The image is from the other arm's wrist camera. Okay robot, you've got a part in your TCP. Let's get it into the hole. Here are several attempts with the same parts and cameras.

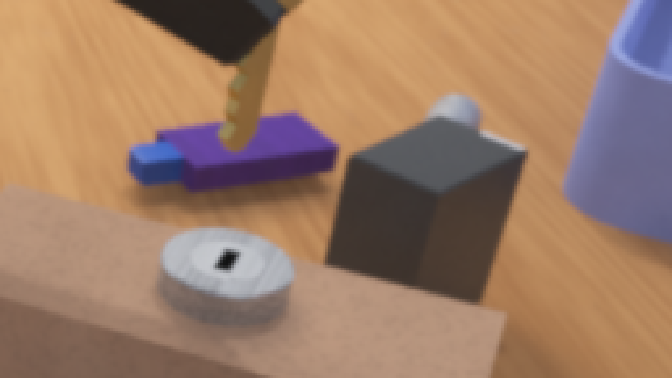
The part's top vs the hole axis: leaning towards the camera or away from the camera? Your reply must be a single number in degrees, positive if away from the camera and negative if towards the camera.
1
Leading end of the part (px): (233, 148)
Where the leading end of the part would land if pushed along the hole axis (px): (214, 256)

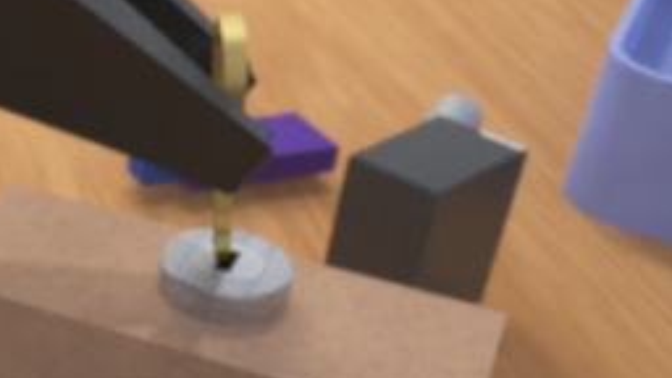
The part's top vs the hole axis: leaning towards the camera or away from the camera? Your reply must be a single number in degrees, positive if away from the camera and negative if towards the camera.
1
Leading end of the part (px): (221, 256)
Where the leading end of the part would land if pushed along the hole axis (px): (220, 258)

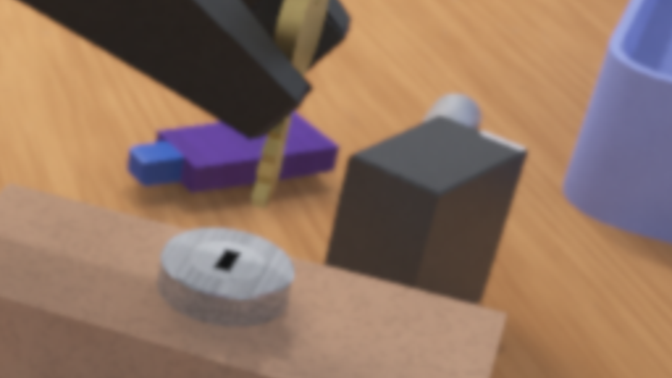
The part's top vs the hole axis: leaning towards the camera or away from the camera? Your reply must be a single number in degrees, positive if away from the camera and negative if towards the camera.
-2
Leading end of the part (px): (260, 204)
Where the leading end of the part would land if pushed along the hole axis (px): (251, 254)

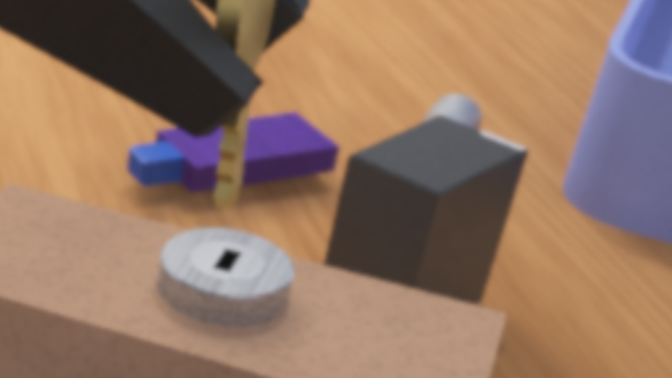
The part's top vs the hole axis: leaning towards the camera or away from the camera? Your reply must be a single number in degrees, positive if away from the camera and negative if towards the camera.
-2
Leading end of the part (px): (226, 205)
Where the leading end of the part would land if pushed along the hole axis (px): (210, 293)

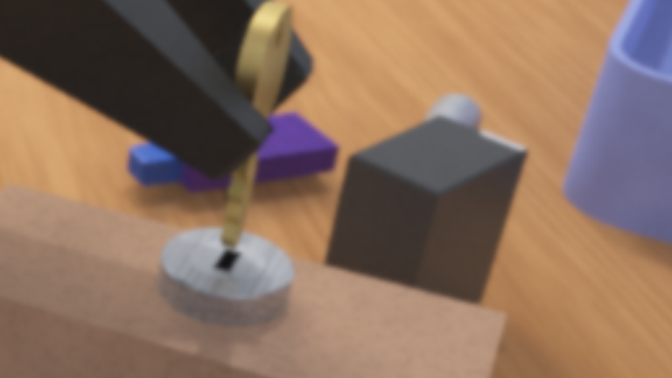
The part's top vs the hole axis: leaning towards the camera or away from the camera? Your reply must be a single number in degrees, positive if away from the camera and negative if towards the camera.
0
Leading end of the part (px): (230, 245)
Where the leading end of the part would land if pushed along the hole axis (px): (227, 260)

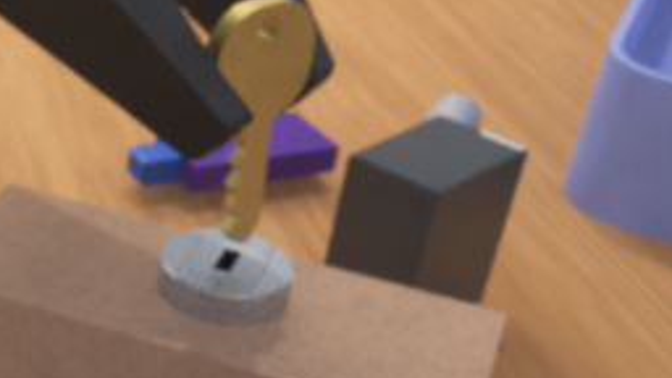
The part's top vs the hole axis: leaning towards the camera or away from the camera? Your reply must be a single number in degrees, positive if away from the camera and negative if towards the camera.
1
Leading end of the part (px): (237, 239)
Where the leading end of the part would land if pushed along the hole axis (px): (233, 258)

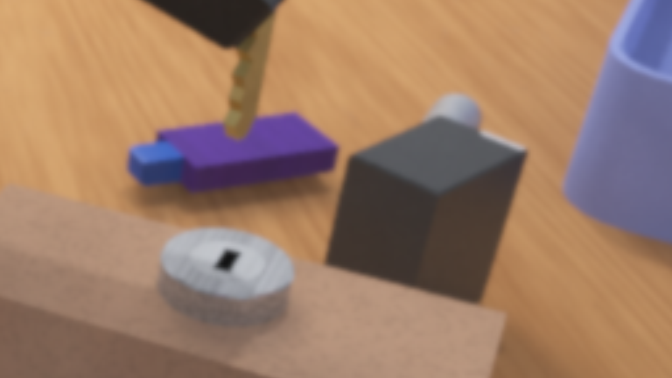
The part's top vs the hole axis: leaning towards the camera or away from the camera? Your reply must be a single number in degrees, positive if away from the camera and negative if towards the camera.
5
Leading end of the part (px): (236, 136)
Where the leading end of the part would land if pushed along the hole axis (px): (217, 245)

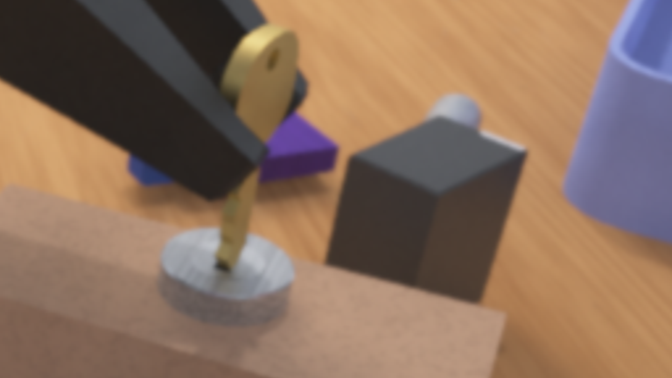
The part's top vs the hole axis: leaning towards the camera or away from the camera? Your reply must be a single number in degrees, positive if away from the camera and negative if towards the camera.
-1
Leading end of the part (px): (227, 264)
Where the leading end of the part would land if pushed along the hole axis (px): (227, 265)
